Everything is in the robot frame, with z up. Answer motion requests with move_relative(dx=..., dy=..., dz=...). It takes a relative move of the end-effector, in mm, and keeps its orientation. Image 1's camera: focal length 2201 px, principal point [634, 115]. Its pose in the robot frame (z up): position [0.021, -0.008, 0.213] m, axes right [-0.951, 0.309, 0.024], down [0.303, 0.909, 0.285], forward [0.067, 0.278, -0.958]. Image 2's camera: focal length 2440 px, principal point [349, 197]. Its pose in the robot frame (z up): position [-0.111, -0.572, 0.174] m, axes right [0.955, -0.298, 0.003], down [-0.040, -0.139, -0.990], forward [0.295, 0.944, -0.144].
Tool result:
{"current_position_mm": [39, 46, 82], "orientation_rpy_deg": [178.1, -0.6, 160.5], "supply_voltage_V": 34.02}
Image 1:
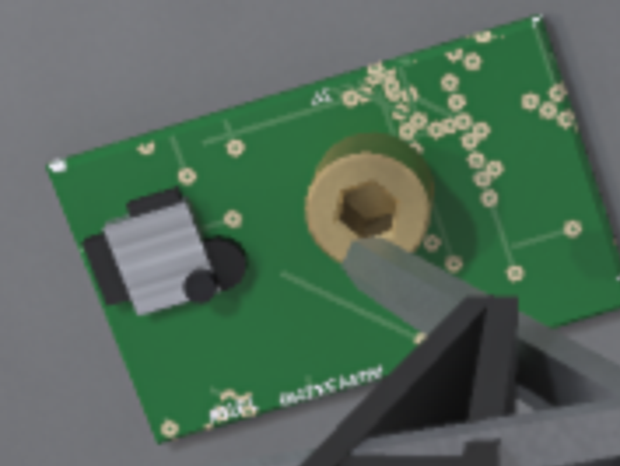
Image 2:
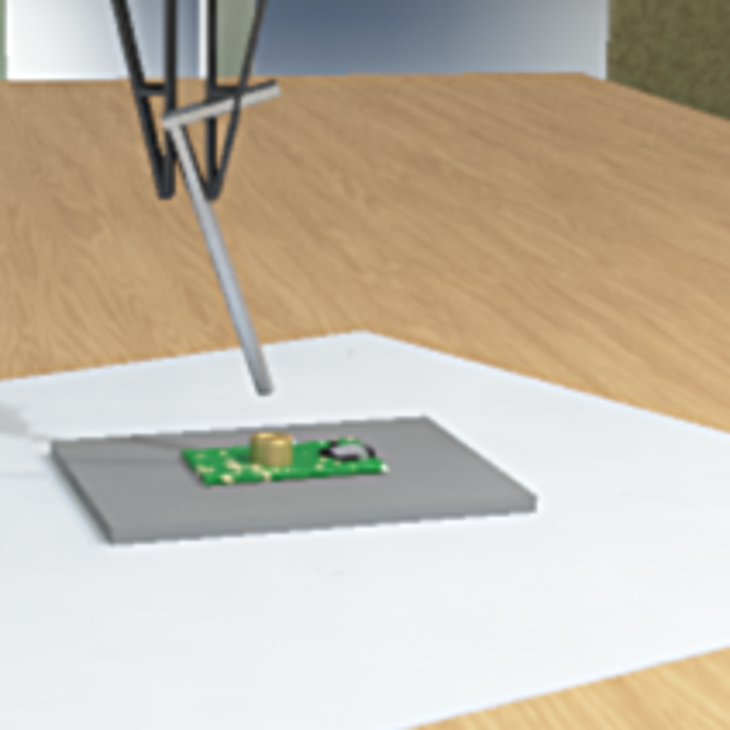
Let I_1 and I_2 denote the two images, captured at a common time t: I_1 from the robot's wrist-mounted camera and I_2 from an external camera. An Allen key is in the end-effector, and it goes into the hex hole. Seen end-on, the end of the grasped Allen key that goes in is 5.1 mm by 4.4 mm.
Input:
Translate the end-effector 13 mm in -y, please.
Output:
move_relative(dx=0, dy=-13, dz=0)
